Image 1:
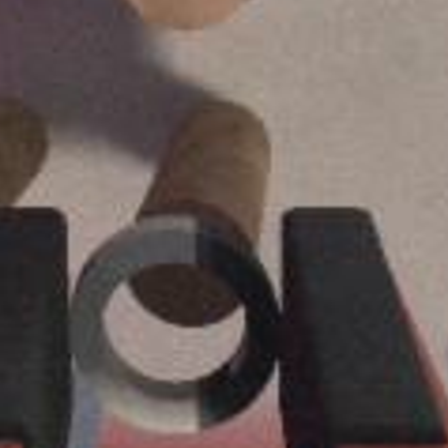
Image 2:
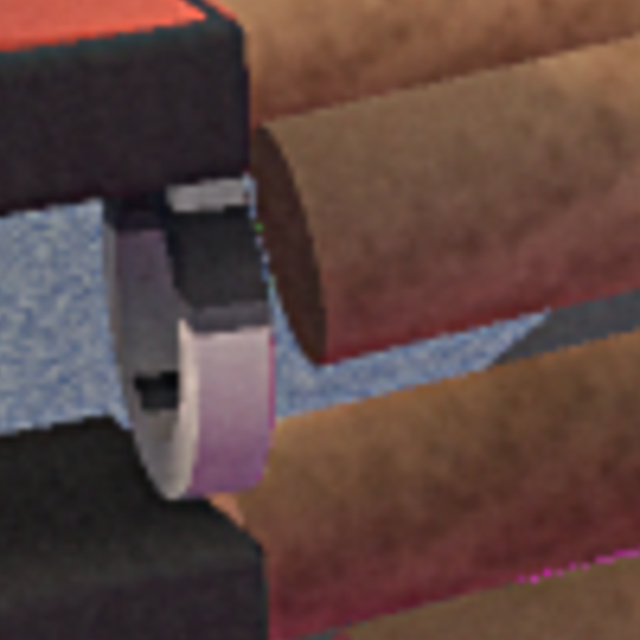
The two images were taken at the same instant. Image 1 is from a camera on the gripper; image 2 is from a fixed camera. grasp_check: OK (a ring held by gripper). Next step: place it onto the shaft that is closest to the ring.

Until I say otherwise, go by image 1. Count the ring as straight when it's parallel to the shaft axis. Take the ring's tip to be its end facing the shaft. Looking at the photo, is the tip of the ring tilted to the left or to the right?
To the left.
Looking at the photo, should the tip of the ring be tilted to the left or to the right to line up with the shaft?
To the right.
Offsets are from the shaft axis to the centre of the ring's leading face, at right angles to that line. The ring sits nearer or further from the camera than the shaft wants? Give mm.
Further, 4.0 mm.
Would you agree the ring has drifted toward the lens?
No
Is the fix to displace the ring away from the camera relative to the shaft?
No
